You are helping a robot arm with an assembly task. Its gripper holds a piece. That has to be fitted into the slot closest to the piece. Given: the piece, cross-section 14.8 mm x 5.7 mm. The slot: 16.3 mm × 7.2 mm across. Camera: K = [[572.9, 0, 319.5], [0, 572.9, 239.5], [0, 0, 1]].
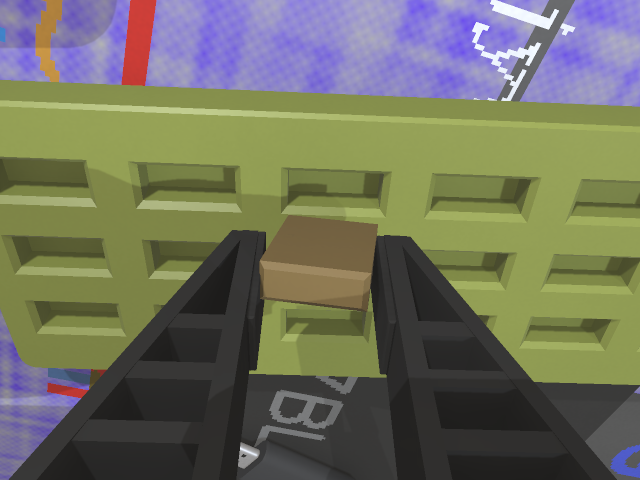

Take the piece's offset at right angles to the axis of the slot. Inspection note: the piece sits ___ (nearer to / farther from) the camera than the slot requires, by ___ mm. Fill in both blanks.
Farther from, 3.9 mm
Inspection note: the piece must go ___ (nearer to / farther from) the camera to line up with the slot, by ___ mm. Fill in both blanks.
Nearer to, 3.9 mm
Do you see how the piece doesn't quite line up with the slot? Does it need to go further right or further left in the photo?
It needs to go further right.
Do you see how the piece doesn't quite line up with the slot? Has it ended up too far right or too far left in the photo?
It's ended up too far left.
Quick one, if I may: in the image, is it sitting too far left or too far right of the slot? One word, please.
left
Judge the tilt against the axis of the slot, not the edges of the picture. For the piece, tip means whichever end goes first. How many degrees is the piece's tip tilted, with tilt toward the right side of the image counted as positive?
7°
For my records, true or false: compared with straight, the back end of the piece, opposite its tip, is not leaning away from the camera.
True
